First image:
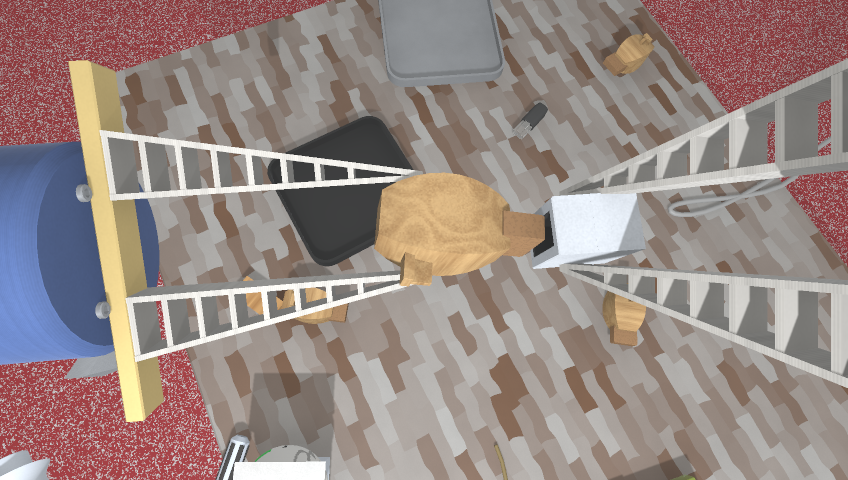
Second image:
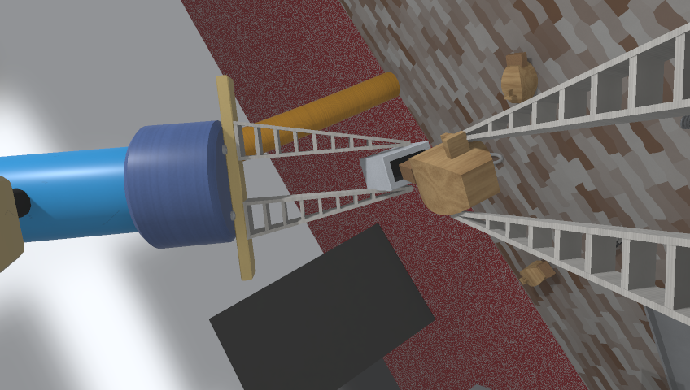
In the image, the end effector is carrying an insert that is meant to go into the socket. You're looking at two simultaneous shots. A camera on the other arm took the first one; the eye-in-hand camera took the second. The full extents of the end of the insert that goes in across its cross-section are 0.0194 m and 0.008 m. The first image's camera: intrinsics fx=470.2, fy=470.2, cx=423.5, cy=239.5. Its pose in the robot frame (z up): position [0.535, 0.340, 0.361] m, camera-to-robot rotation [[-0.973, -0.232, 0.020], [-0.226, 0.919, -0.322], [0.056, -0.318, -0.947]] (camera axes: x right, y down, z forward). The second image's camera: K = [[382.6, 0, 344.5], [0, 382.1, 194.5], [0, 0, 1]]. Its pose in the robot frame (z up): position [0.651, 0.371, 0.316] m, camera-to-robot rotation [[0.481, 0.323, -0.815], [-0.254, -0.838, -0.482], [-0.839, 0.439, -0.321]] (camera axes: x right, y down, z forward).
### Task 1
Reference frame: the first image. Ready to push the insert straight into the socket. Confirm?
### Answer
Not yet. Swing the insert's tail end 10° toward the bottom of the picture and 6° to the far side, pivoting on its tip. Turn it 7° clockwise, as seen from its tail end. Shift the insert 2 mm to the near side. Then guide it straight in.
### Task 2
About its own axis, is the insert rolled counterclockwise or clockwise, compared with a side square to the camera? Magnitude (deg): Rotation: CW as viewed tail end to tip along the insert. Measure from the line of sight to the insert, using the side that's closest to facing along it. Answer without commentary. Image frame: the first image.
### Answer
counterclockwise, 21°
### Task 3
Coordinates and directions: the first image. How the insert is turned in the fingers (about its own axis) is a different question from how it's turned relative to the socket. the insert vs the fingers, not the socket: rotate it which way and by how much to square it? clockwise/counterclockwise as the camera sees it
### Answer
clockwise, 26°
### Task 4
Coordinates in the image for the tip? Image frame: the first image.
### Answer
(532, 237)
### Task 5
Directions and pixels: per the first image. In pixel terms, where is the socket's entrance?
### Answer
(541, 235)
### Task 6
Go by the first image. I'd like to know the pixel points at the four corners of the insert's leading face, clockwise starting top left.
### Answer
(522, 235), (544, 216), (545, 239), (522, 256)
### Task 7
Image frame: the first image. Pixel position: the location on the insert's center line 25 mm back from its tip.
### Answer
(459, 229)
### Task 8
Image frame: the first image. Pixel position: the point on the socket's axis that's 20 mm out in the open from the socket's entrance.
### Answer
(480, 240)
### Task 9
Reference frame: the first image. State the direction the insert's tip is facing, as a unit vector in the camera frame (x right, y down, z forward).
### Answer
[0.98, 0.10, 0.16]
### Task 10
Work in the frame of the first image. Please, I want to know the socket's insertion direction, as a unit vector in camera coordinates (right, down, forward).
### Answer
[1.00, -0.07, 0.06]
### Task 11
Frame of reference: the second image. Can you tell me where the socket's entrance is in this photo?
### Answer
(410, 165)
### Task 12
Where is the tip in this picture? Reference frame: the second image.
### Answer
(416, 163)
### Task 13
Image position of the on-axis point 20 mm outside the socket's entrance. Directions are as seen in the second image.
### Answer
(434, 163)
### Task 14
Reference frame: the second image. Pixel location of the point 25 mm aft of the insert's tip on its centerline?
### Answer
(443, 172)
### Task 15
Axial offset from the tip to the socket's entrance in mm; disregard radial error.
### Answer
2 mm
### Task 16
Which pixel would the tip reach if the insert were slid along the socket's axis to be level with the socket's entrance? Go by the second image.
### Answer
(414, 164)
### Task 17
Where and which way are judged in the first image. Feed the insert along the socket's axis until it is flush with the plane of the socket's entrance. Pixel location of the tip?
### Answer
(539, 236)
